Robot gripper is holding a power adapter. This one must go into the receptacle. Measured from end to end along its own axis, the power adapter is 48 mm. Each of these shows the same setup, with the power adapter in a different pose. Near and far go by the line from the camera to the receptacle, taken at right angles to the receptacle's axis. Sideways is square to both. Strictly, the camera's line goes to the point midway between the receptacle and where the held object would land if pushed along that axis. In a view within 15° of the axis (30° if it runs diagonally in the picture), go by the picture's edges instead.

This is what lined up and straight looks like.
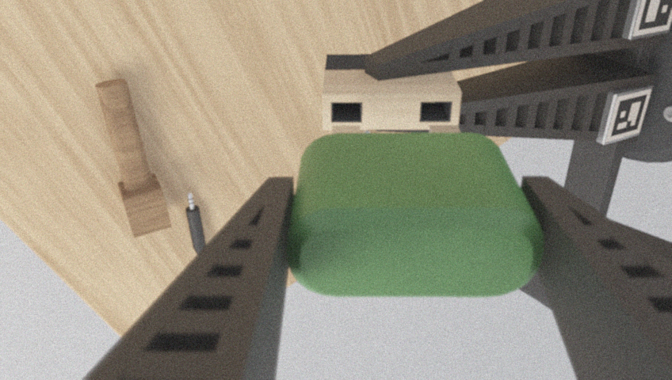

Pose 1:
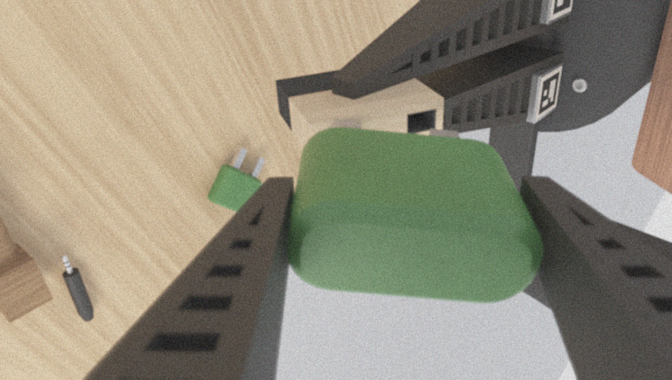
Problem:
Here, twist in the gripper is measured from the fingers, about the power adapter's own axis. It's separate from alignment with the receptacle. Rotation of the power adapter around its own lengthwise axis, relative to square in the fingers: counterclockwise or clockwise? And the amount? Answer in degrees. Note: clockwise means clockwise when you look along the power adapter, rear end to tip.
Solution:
6 deg clockwise
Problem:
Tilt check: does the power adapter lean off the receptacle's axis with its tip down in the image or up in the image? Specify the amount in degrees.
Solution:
15 deg up
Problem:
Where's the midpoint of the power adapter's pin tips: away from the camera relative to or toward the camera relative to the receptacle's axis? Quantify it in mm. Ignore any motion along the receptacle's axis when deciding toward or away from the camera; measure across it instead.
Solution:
0 mm
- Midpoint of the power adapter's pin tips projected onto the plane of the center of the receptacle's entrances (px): [385, 124]
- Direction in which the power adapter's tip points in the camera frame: [0.02, -0.51, 0.86]

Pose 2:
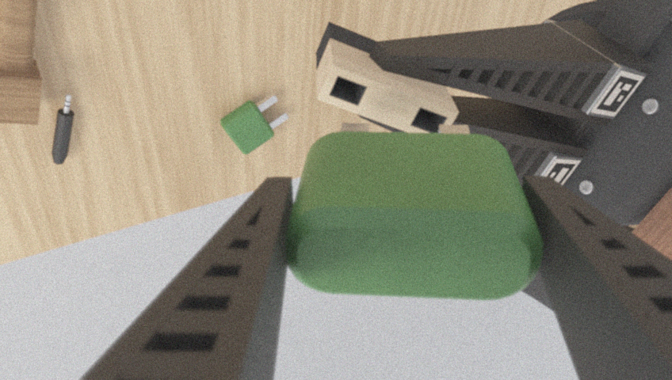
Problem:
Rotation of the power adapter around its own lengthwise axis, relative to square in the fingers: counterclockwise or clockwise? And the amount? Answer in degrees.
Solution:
0 deg
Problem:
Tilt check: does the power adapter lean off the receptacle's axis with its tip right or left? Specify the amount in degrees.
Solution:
6 deg right
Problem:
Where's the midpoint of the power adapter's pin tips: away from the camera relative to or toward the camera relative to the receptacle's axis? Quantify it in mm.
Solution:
1 mm away
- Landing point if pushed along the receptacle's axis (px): [397, 109]
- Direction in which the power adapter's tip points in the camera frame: [0.08, -0.52, 0.85]

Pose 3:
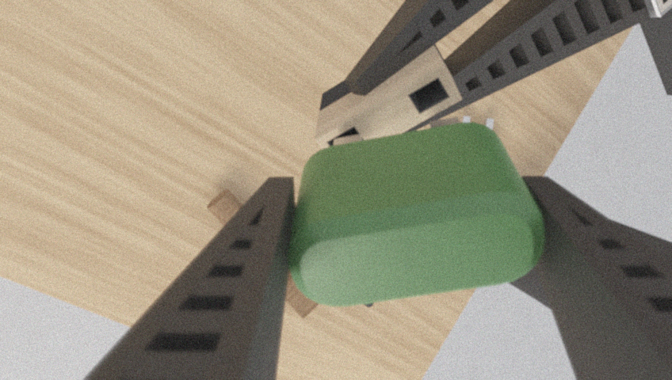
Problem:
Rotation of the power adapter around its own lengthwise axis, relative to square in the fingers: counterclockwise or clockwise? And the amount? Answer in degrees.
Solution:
11 deg counterclockwise
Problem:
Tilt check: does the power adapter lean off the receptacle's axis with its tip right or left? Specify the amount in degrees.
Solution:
0 deg
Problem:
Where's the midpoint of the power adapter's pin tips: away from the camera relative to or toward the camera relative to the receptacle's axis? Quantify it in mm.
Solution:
3 mm away
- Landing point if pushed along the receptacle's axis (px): [395, 130]
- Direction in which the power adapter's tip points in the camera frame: [0.03, -0.49, 0.87]

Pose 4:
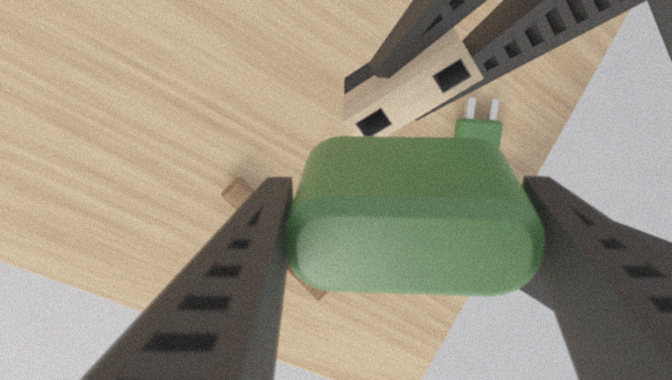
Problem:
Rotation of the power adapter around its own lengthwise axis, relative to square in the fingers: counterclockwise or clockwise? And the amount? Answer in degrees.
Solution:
0 deg
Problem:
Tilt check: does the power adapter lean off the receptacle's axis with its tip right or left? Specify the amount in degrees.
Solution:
1 deg right
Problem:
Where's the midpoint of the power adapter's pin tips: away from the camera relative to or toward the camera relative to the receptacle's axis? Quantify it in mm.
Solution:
5 mm away
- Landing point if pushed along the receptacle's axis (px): [398, 123]
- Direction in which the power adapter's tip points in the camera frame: [0.07, -0.43, 0.90]

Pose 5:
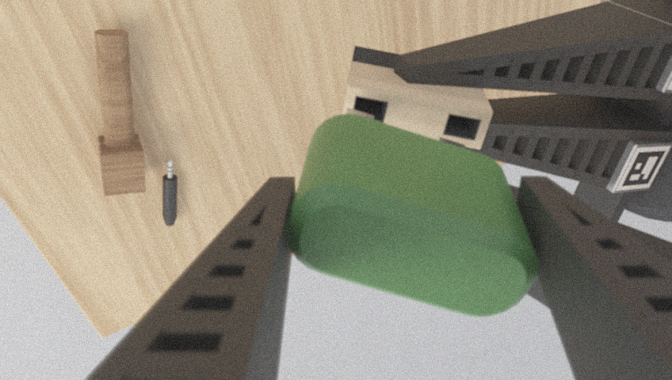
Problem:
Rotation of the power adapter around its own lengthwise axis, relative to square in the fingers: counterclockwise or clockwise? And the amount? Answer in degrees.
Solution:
18 deg clockwise
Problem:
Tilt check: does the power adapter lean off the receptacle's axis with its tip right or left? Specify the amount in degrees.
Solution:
0 deg
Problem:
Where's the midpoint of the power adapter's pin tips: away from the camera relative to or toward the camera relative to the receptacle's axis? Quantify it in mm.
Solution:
1 mm away
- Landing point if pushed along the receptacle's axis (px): [403, 125]
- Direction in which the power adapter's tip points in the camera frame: [0.07, -0.50, 0.86]
